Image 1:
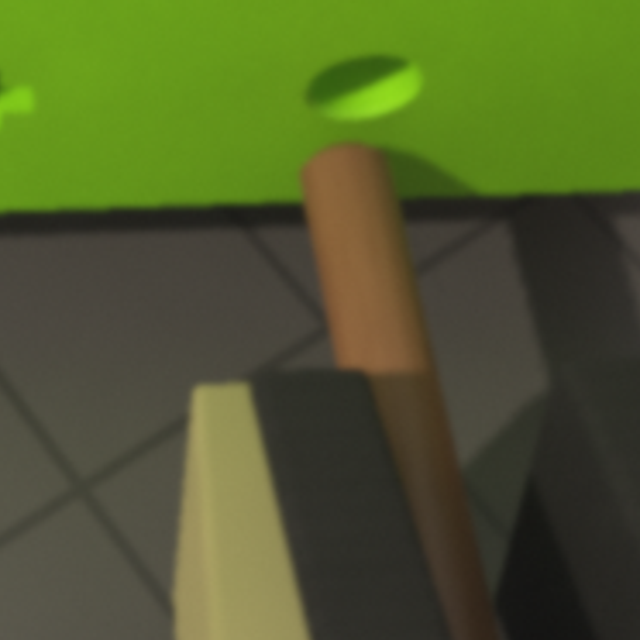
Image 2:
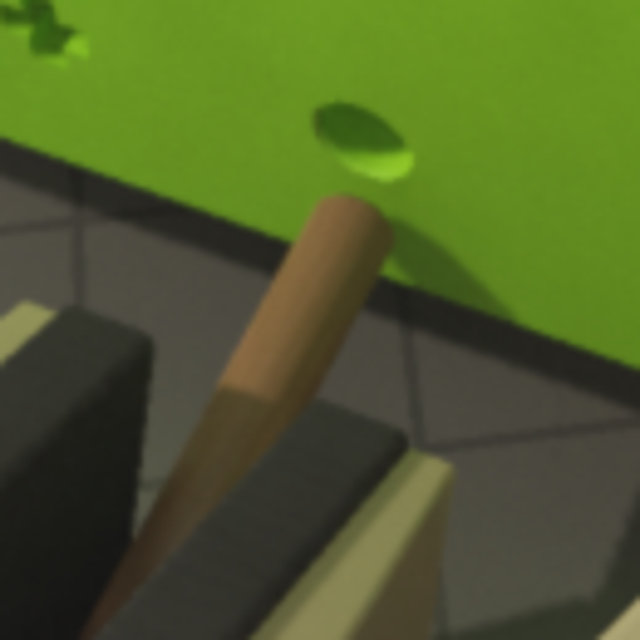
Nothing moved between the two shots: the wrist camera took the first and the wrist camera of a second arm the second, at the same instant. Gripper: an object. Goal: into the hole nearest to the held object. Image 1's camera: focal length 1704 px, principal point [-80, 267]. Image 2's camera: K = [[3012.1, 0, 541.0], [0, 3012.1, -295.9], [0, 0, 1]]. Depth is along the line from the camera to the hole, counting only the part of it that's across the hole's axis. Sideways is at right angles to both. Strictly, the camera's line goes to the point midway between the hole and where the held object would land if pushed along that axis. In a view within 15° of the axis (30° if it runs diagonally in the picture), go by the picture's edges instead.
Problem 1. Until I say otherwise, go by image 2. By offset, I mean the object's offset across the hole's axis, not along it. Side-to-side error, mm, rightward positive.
3 mm

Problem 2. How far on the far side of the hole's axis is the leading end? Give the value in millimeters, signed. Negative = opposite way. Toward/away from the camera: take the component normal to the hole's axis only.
7

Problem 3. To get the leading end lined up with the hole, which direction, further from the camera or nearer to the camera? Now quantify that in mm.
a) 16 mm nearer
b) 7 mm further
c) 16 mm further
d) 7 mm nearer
d

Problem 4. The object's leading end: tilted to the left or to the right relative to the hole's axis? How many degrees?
Left, 3 degrees

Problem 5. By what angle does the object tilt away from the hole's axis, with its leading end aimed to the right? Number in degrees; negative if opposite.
-3

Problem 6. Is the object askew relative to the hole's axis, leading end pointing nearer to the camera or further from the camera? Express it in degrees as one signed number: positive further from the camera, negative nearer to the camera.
1
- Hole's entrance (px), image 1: [362, 88]
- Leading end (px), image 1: [341, 157]
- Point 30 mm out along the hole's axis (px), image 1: [433, 508]
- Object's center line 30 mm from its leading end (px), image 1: [428, 560]
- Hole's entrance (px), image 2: [361, 140]
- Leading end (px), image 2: [360, 215]
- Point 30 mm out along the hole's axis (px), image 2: [152, 482]
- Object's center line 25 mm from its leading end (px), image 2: [208, 500]
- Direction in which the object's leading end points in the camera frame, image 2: [0.36, -0.65, 0.67]
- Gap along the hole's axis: 1 mm
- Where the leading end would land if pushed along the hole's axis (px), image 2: [366, 204]
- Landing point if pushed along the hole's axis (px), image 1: [339, 144]

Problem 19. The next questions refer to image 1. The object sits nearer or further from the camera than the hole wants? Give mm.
Further, 7 mm.
